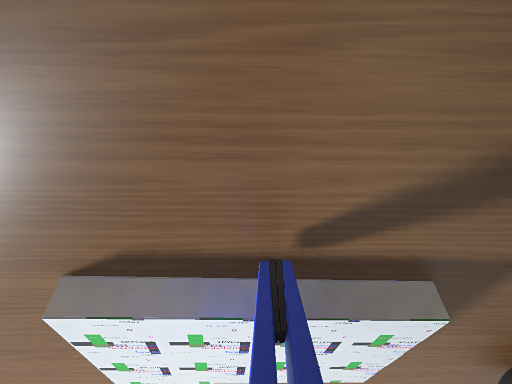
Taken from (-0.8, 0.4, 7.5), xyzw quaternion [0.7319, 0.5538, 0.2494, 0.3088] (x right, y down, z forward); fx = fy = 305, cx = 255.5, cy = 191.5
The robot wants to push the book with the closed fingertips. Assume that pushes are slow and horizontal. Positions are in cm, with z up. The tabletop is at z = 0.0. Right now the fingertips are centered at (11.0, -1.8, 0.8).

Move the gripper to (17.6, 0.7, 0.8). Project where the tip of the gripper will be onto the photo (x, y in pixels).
(341, 315)

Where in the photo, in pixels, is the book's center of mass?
(247, 341)

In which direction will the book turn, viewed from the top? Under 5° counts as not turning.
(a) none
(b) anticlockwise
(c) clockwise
c
